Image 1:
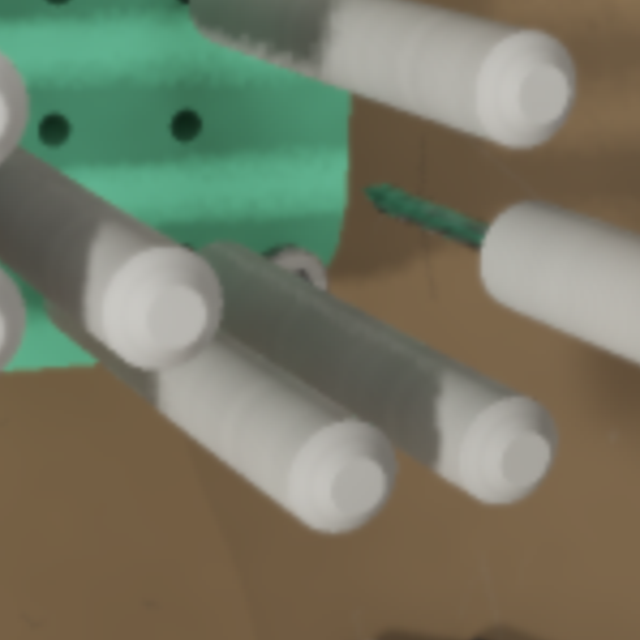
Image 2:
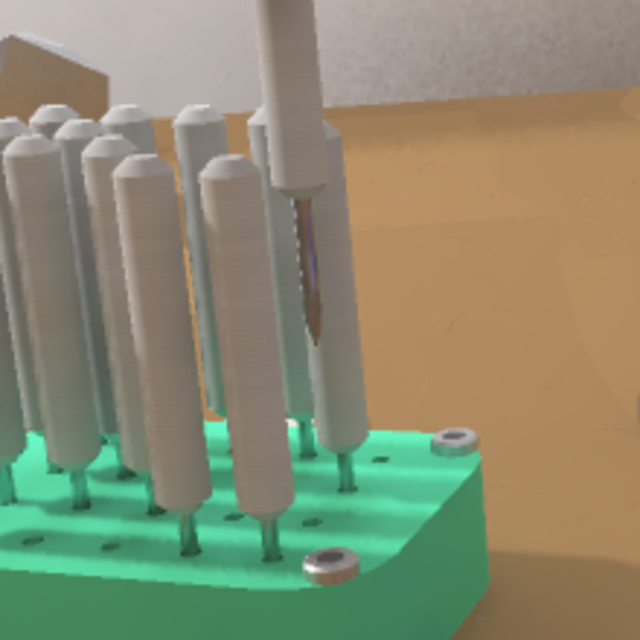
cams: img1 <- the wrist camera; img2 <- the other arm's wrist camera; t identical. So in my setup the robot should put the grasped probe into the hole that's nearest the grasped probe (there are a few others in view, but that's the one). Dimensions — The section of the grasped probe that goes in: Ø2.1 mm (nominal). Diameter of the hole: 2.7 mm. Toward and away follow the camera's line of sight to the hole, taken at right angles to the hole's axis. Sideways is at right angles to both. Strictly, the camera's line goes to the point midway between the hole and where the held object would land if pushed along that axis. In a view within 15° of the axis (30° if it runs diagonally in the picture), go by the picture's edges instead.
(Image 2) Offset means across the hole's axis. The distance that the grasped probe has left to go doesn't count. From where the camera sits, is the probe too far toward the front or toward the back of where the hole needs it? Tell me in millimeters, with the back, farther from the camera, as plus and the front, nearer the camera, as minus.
-2 mm

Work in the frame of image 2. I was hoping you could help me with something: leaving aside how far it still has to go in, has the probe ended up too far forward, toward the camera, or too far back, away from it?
forward
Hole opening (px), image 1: (186, 126)
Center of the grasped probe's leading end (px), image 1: (364, 189)
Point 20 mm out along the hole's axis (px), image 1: (300, 178)
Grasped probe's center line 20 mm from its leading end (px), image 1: (524, 253)
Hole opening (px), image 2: (312, 522)
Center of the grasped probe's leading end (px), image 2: (316, 346)
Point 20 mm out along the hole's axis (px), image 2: (296, 373)
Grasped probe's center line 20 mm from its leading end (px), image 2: (301, 186)
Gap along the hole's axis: 24 mm
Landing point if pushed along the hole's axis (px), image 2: (333, 524)
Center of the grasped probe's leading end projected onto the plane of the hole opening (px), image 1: (221, 126)
